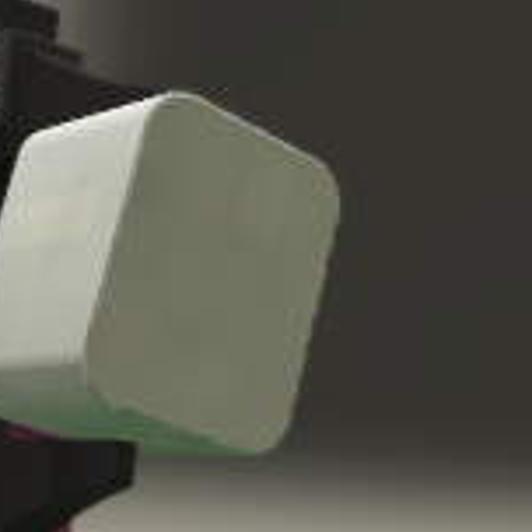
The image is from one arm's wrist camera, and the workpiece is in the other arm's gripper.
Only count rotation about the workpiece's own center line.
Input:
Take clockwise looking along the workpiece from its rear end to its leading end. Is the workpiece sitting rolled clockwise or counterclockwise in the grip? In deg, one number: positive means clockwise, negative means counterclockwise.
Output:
-8.9
